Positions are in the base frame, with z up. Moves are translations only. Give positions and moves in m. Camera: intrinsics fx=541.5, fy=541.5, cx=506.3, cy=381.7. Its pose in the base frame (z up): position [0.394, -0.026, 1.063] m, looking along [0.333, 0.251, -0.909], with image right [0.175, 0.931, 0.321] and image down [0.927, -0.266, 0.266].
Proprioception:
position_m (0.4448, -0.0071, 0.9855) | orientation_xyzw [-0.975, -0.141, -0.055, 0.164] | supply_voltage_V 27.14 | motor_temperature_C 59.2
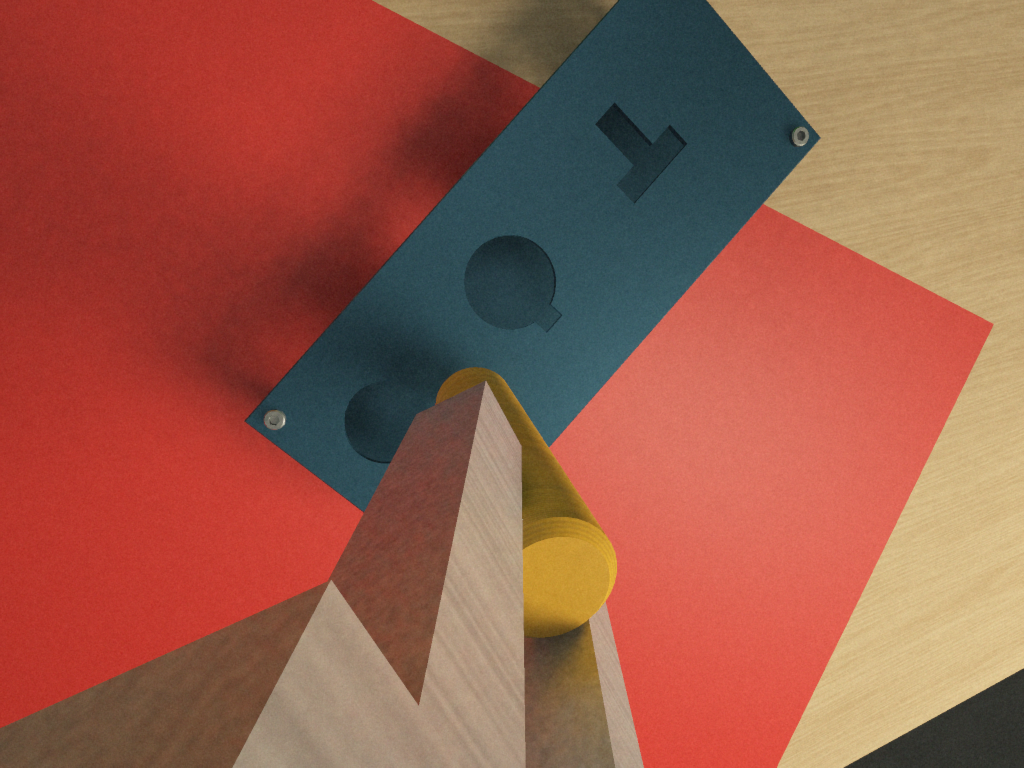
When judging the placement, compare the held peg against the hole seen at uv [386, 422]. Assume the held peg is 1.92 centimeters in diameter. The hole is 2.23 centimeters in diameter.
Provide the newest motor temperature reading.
59.2 C

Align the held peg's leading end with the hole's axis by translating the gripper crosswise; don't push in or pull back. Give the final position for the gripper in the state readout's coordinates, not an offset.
(0.4466, -0.0299, 0.9828)
